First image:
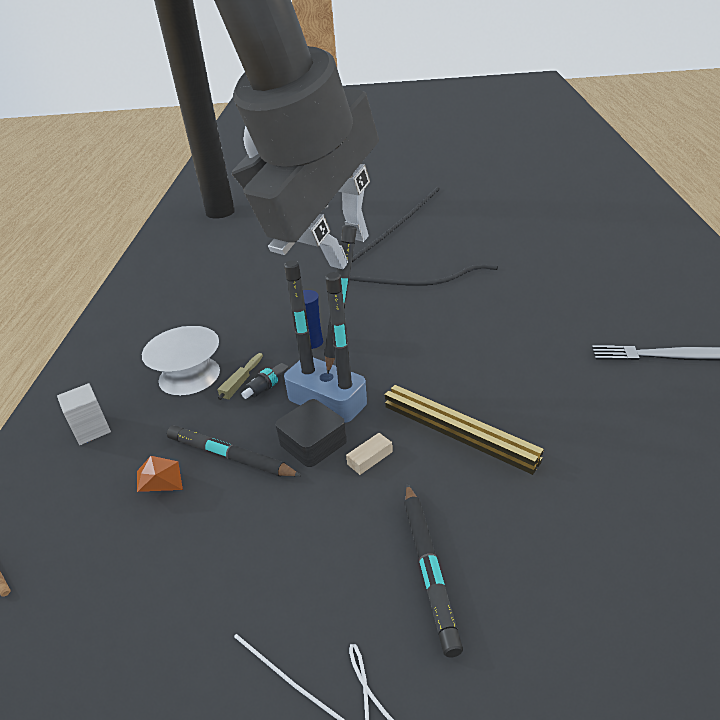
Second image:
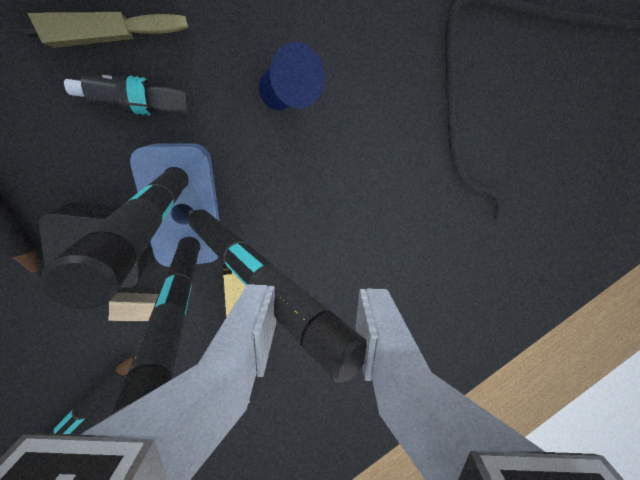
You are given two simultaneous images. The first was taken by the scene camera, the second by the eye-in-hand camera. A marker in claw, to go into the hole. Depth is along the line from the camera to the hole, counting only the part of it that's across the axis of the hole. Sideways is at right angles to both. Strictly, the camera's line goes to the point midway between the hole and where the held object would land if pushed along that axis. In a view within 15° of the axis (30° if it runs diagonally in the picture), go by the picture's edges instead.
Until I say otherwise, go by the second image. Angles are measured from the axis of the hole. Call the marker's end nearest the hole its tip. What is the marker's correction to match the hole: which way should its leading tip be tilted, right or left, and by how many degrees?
Right, 19 degrees
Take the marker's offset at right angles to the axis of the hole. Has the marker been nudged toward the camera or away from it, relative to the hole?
Toward it
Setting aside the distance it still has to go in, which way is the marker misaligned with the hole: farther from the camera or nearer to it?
Nearer
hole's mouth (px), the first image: (326, 377)
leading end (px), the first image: (327, 373)
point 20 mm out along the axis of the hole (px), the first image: (323, 359)
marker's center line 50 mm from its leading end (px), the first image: (336, 319)
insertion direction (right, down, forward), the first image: [0.07, 0.79, 0.61]
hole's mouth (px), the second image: (183, 214)
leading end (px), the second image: (190, 211)
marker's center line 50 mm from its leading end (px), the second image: (223, 241)
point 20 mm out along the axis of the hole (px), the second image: (177, 226)
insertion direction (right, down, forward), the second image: [-0.30, -0.39, 0.87]
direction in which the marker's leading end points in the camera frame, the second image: [-0.63, -0.34, 0.70]
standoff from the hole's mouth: 0.3 mm
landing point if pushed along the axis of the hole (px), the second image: (190, 211)
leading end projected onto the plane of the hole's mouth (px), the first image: (327, 373)
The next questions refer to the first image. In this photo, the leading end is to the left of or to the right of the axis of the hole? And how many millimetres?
right, 1.6 mm
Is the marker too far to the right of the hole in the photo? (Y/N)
Y
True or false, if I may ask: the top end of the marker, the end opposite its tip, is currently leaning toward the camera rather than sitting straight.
False
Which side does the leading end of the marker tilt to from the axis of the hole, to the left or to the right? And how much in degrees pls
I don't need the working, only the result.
left, 15 degrees
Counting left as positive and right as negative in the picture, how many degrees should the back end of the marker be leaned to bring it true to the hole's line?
15°
